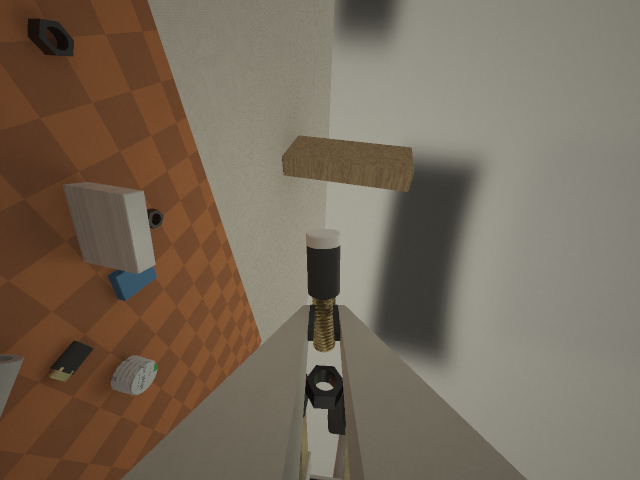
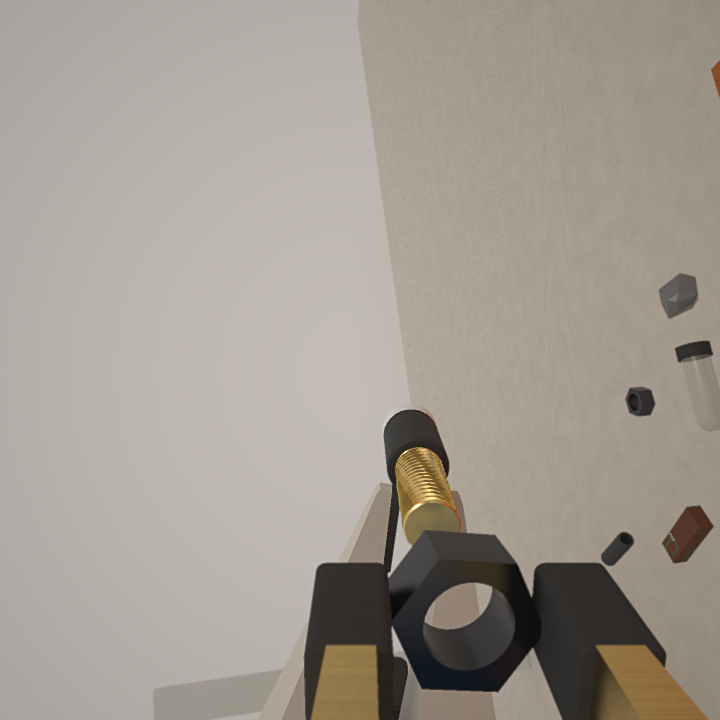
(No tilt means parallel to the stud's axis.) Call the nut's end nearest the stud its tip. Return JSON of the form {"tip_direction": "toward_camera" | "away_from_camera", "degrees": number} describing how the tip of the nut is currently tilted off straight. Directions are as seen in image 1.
{"tip_direction": "toward_camera", "degrees": 6}
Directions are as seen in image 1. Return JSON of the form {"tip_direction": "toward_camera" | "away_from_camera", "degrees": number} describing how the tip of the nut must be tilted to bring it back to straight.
{"tip_direction": "away_from_camera", "degrees": 6}
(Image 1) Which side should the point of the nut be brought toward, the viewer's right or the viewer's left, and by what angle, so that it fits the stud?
The viewer's left, 5°
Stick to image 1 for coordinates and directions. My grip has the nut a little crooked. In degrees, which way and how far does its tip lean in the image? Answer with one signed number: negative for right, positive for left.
-5°
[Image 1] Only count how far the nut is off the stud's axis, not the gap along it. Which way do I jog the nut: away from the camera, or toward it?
toward
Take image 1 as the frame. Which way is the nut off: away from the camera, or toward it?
away
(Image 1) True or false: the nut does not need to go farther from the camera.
True
